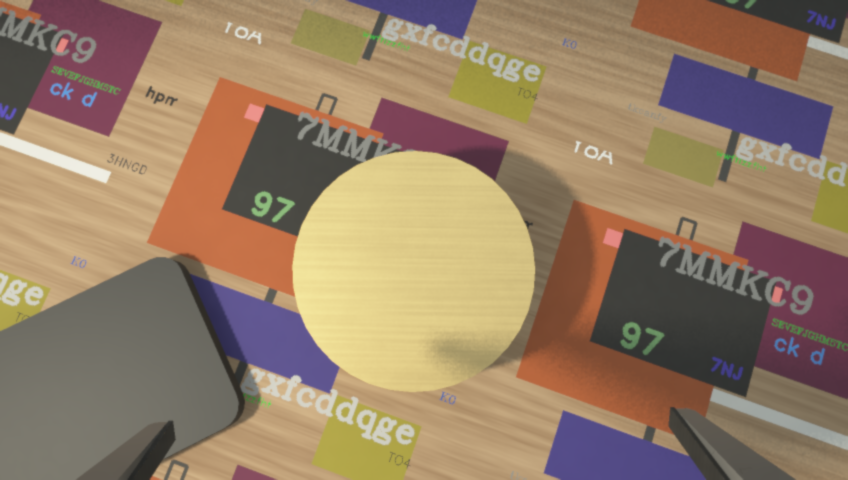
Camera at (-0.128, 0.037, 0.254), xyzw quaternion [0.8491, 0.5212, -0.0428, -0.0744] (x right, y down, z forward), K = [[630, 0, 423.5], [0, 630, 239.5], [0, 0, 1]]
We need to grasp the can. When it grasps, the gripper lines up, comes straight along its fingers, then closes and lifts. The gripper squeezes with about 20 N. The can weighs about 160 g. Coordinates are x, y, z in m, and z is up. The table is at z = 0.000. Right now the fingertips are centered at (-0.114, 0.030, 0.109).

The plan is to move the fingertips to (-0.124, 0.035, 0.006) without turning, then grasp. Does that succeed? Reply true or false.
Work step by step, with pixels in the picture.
Open fingertips: (278, 365) and (562, 358)
Their height above the table: 0.006 m
Way in: clear.
The fingers overlap it by 0.027 m from their tips.
They meet a corner or a slope.
That's too steep for friction to hold.
Answer: false
